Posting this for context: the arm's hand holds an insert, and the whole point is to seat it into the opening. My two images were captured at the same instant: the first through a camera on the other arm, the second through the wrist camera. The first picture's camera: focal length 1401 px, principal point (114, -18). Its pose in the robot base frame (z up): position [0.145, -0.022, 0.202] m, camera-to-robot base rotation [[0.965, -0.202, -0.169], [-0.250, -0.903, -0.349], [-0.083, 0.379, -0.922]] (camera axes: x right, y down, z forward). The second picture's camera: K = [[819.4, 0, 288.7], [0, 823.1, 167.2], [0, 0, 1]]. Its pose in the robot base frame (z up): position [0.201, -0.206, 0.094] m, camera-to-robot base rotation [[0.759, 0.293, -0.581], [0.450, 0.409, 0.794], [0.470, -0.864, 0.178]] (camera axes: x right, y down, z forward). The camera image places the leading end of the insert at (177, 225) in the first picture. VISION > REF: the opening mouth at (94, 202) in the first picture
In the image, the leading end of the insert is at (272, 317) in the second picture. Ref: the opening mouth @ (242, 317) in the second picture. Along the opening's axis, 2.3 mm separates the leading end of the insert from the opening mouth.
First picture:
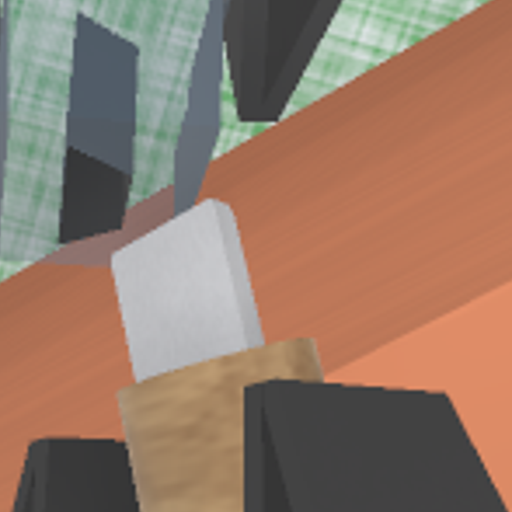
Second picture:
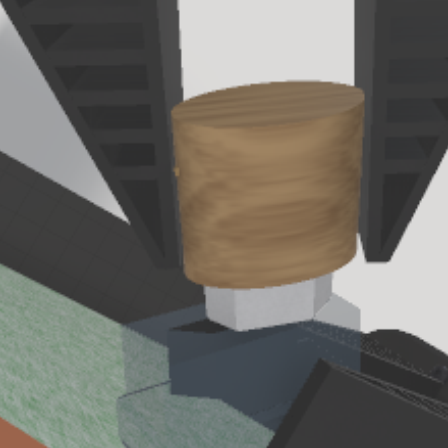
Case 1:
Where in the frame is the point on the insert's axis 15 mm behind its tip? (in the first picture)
(216, 396)

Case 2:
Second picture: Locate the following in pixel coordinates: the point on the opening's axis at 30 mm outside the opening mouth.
(236, 152)

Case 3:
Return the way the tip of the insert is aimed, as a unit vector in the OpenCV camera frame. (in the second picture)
[0.00, 0.84, 0.54]

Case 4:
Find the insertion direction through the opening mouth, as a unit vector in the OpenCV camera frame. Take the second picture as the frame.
[0.02, 0.96, 0.27]

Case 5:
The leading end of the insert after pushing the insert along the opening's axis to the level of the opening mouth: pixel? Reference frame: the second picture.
(273, 330)

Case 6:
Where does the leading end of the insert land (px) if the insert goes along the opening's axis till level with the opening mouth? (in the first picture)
(178, 200)

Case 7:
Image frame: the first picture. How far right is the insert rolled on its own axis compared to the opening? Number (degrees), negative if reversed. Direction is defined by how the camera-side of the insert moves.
19

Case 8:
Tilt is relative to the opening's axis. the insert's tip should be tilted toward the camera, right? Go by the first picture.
no

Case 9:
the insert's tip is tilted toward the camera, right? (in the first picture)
yes

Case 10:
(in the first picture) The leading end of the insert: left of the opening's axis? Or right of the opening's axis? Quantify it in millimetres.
7.5 mm right

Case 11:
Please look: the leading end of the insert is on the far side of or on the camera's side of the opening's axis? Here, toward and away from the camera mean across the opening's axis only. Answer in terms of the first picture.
Camera's side

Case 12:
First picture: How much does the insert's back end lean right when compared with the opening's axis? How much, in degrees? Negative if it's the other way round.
15

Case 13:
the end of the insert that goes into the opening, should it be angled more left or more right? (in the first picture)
right

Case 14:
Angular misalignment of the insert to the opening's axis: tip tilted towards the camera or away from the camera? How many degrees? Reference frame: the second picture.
17° away
